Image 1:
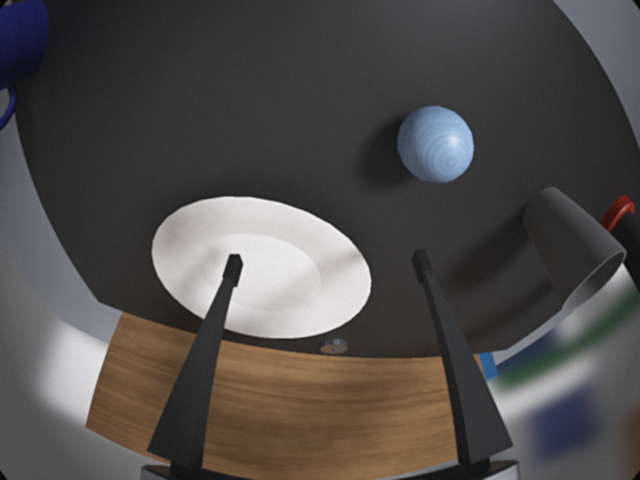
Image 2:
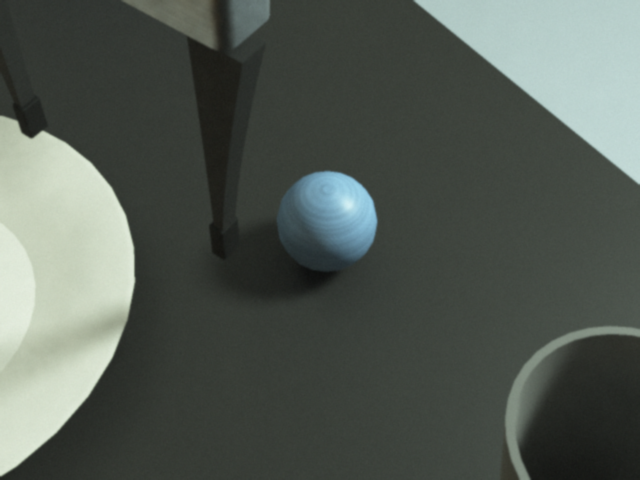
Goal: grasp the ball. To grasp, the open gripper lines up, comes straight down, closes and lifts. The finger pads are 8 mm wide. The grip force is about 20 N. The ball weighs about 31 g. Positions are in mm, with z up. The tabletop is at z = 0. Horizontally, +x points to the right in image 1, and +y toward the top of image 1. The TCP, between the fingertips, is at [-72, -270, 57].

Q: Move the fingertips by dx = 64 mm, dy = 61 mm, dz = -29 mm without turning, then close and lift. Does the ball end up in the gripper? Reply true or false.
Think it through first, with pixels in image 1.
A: Open fingertips: [350, 142] and [505, 156]
Their height above the table: 28 mm
Way in: clear.
The fingers overlap it by 18 mm from their tips.
Width at the pads: 44 mm
Once gripped, the pads press on it about 10° from head-on.
Weight: about 31 g
Center of mass: [435, 144], 1 mm horizontally from the middle of where it's gripped
The pads can hold that.
Answer: true
